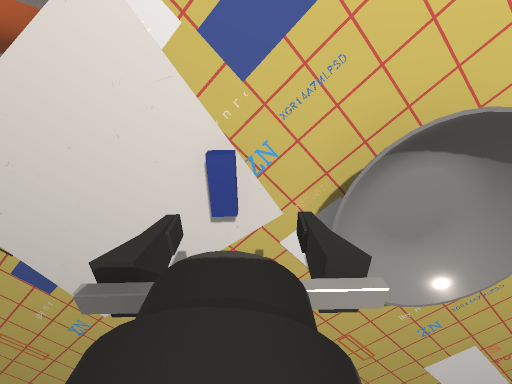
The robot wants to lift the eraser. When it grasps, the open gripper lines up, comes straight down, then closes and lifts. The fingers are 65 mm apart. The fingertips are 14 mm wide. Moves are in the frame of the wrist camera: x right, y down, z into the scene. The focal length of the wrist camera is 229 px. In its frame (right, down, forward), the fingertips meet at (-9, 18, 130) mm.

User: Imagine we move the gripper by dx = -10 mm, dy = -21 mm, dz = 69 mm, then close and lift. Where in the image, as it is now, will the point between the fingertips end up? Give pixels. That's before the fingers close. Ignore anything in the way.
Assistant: (234, 188)

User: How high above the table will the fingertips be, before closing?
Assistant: 7 mm

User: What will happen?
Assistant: It's held firmly, and lifts cleanly.
